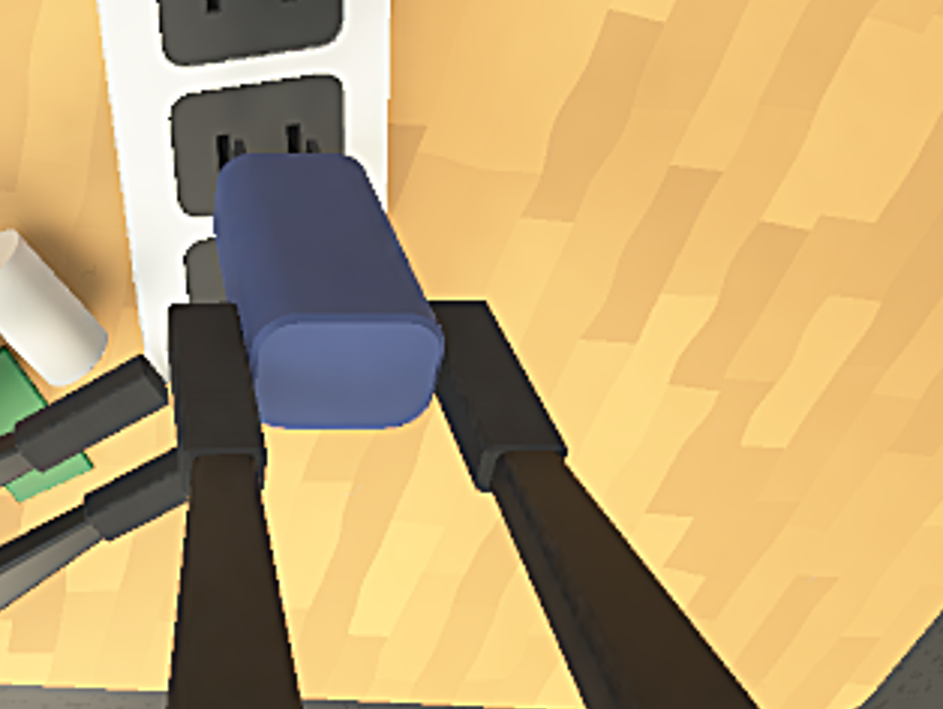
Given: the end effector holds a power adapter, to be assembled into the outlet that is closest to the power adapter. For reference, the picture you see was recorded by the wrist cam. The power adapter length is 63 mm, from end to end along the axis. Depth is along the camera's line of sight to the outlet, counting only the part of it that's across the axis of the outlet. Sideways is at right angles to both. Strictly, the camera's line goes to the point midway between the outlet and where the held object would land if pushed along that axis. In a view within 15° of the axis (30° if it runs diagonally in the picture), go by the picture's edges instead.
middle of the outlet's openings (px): [259, 148]
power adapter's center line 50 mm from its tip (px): [326, 318]
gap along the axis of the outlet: 6.3 mm
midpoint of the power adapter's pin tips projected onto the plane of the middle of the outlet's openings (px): [265, 139]
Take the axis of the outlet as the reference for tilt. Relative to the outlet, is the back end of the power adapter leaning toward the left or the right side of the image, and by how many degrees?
Toward the left side, 4 degrees
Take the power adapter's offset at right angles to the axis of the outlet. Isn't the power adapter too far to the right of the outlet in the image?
Yes
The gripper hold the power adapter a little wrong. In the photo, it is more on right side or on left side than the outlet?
Right side
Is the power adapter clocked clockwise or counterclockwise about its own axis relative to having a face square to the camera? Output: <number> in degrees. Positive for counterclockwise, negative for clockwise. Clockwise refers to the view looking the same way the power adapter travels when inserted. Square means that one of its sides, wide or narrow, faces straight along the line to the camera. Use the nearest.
-21
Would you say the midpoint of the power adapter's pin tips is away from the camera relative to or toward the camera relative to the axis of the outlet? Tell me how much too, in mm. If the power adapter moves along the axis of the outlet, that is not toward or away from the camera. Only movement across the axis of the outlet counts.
toward, 0.9 mm
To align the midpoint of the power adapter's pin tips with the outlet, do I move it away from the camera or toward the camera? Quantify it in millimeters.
away, 0.9 mm
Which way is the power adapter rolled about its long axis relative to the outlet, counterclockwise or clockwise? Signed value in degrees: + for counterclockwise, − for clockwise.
-8
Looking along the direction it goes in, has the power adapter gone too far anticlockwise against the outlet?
No
